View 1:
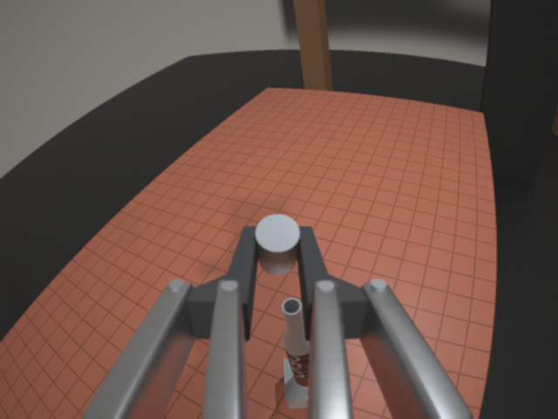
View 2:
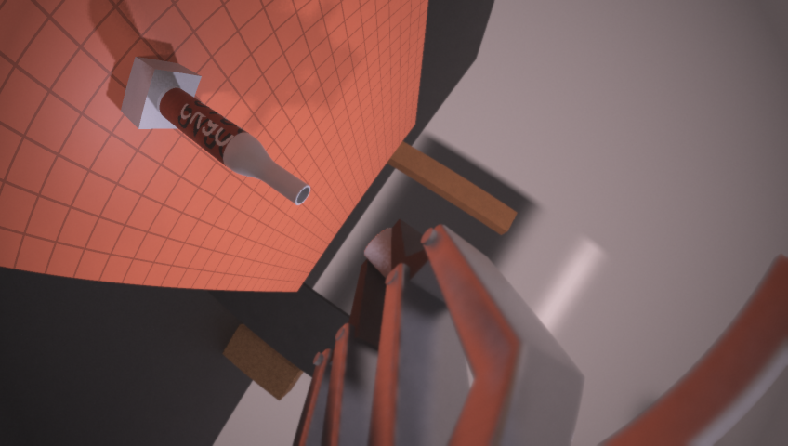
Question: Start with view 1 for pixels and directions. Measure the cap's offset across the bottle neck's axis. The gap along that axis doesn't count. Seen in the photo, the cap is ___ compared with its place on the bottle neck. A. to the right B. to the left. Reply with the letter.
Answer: B
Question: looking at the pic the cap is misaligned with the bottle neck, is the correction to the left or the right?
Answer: to the right
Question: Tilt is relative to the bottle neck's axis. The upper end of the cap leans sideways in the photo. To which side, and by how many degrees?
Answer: Right, 6°
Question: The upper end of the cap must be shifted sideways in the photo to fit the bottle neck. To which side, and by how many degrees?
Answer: Left, 6°
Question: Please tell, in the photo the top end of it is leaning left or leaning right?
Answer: right
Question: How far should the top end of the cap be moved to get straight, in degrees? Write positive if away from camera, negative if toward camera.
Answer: +15°
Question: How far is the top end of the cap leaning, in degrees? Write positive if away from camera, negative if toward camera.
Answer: -15°
